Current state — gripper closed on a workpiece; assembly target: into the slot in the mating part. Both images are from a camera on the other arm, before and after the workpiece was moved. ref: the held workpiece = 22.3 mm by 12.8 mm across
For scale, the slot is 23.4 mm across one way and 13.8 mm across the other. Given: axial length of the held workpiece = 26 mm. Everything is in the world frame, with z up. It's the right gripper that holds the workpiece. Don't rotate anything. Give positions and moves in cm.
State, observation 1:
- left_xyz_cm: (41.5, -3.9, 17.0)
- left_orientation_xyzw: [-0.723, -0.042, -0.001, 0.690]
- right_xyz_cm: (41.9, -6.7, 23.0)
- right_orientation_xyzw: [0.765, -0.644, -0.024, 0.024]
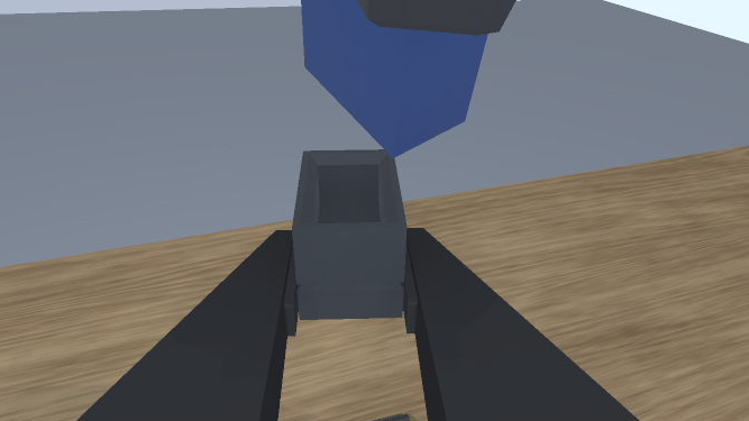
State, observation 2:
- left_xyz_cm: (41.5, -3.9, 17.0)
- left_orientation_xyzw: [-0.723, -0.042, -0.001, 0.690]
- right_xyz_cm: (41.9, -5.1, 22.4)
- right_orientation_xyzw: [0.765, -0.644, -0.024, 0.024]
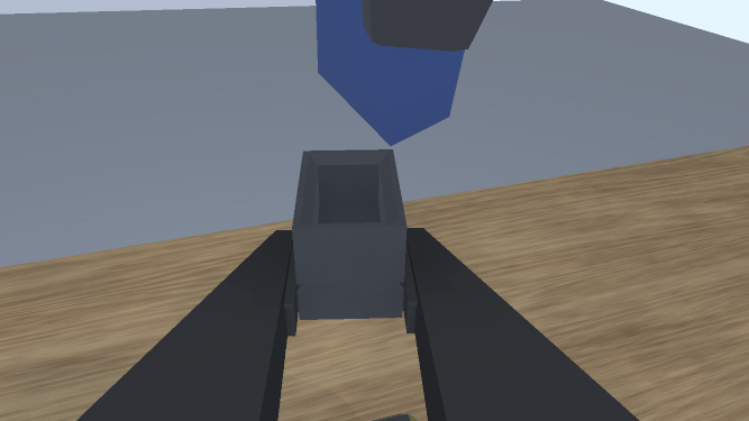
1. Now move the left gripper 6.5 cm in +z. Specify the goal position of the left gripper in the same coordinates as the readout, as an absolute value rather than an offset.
(41.5, -3.9, 23.5)
